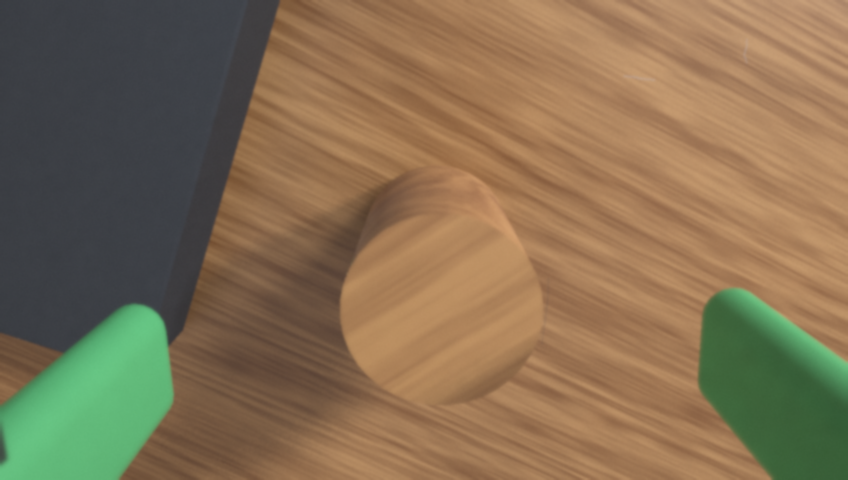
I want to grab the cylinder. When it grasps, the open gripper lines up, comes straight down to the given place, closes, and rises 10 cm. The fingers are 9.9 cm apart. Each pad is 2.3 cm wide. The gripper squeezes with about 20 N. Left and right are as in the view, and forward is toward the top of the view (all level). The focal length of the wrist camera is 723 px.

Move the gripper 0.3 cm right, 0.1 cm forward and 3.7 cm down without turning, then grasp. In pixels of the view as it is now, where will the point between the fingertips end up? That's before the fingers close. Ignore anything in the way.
(444, 285)

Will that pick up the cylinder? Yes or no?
Yes

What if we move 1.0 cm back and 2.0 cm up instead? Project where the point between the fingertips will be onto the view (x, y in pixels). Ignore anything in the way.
(435, 457)

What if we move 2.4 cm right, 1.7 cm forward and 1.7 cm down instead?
(550, 243)
